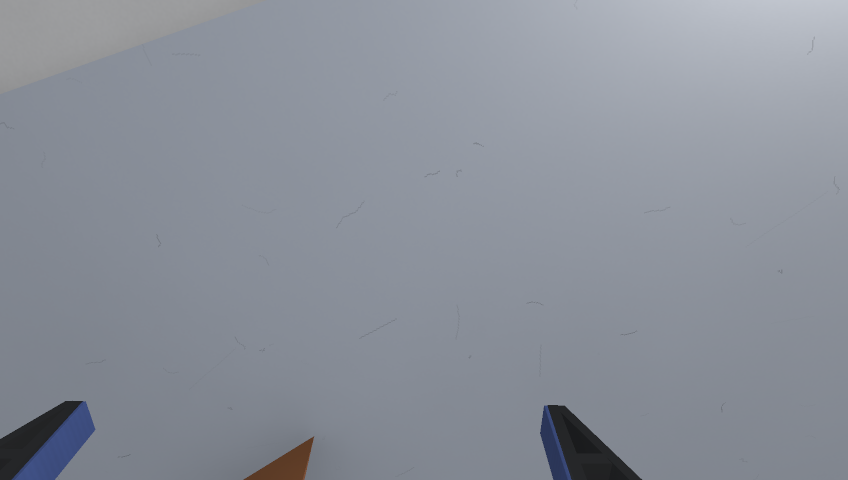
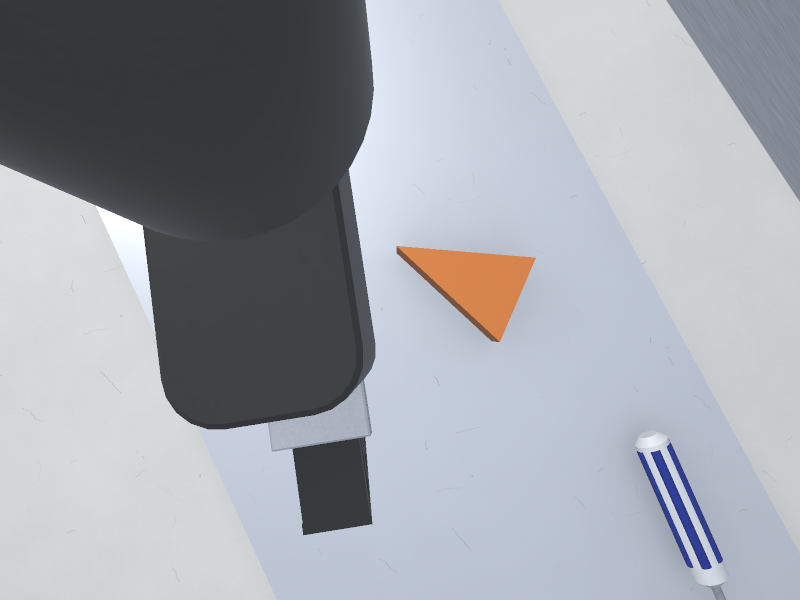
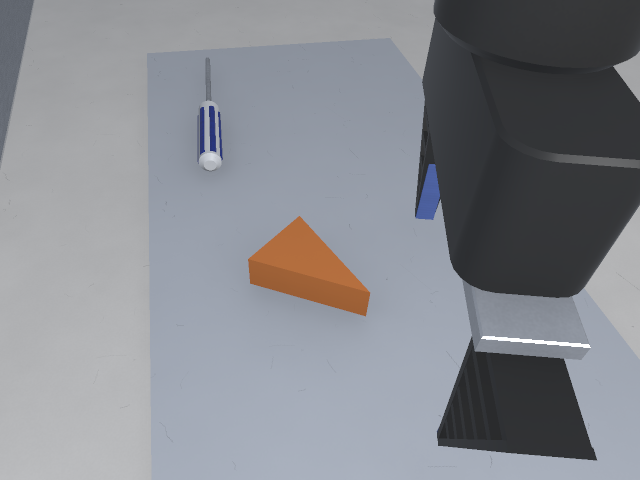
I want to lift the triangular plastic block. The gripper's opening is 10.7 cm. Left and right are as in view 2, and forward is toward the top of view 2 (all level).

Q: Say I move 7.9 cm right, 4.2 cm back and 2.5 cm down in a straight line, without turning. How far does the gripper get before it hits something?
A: About 7.4 cm
